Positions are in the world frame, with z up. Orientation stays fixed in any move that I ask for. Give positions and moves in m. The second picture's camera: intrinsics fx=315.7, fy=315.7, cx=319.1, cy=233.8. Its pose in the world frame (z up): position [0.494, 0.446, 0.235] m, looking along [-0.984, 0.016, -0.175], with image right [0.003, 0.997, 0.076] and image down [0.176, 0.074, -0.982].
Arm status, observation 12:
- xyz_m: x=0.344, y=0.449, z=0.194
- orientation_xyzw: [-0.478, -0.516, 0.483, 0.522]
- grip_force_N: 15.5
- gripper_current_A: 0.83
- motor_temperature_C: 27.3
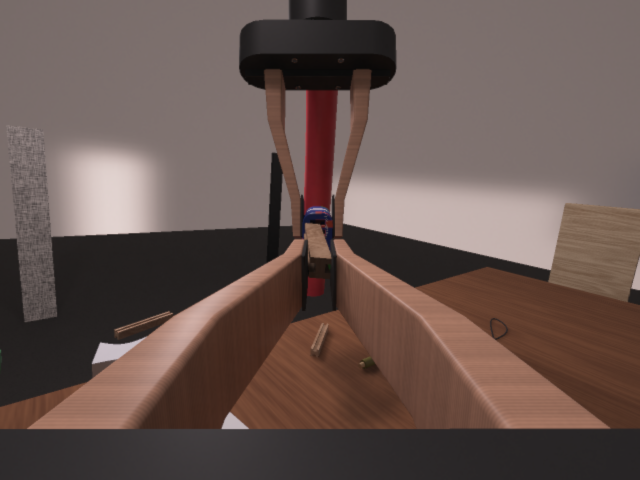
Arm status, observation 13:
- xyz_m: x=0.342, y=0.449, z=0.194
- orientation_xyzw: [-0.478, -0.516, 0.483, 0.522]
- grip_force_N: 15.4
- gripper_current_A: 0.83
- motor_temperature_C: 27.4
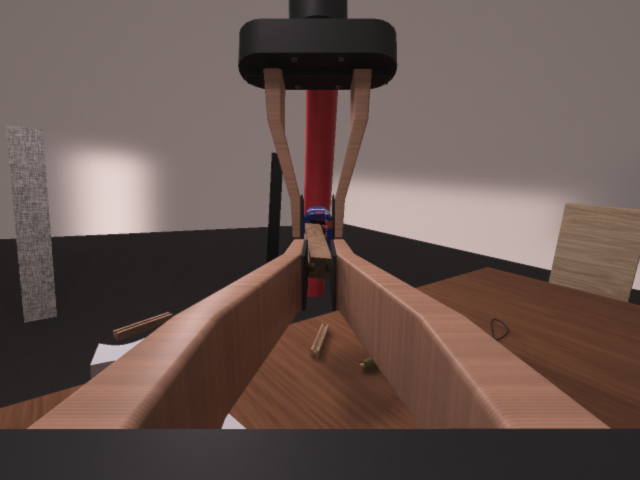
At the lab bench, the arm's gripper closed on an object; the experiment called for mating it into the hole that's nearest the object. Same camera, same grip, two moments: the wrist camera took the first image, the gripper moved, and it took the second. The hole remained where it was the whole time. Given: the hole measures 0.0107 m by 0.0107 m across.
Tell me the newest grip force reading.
15.4 N
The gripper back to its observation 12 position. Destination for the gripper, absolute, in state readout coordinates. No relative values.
x=0.344, y=0.449, z=0.194
